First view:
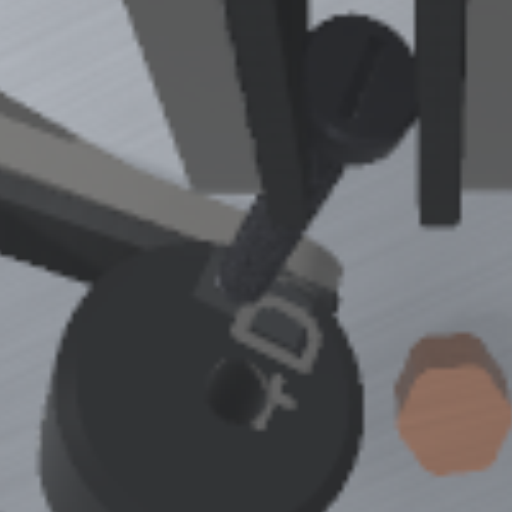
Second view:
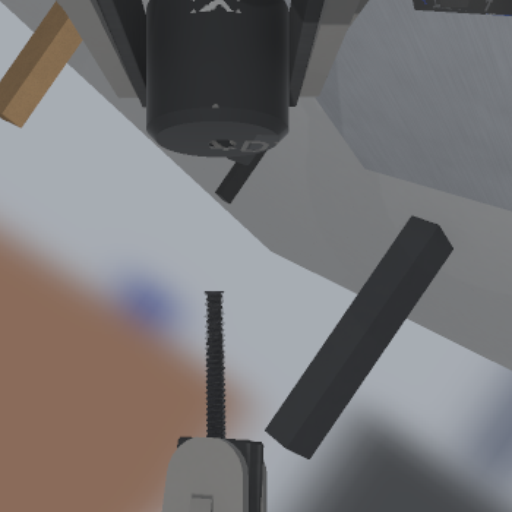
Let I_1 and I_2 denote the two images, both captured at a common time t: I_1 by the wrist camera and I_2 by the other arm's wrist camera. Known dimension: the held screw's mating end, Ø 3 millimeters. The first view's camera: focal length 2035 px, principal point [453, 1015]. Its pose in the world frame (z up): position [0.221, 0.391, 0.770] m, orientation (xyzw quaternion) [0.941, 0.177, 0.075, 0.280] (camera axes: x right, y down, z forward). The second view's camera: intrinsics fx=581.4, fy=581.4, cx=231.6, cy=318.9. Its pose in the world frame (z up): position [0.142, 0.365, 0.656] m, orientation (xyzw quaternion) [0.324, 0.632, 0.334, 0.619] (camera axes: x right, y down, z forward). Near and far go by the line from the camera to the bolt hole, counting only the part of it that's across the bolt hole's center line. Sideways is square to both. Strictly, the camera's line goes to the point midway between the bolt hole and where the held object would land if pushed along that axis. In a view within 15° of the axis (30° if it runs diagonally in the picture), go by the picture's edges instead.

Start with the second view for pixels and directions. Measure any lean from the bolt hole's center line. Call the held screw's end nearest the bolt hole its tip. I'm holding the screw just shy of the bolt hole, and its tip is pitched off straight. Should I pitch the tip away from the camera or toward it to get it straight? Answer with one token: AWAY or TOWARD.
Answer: AWAY
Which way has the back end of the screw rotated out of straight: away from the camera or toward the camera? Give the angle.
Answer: Away from the camera, 2°
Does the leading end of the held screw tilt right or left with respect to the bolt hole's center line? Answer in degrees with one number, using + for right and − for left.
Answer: -1
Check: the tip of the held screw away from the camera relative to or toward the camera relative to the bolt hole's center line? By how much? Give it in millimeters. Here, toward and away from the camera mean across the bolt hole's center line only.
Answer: toward, 3.0 mm
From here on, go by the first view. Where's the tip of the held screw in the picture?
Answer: [241, 280]
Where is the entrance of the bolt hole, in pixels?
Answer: [237, 391]
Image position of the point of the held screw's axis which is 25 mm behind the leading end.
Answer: [354, 91]
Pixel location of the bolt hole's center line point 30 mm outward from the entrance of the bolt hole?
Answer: [327, 230]
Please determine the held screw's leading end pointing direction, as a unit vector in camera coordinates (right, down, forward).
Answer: [-0.29, -0.02, 0.96]
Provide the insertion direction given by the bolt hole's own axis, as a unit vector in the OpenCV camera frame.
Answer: [-0.26, -0.02, 0.97]
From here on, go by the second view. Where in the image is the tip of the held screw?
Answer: [214, 290]
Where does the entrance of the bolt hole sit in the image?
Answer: [222, 143]
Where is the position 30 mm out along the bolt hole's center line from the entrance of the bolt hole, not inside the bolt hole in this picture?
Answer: [222, 344]
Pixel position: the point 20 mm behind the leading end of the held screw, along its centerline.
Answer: [216, 427]
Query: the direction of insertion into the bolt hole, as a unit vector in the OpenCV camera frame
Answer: [0.00, -1.00, -0.02]
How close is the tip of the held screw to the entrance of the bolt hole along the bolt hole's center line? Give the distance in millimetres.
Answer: 22.1 mm
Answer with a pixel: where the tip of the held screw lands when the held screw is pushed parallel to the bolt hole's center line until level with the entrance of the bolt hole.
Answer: [214, 137]
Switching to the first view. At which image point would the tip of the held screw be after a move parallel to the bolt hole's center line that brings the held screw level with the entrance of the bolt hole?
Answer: [188, 391]
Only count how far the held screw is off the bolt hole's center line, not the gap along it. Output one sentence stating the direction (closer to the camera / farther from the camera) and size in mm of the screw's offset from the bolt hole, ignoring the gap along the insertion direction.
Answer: The screw is 1.7 mm closer to the camera.
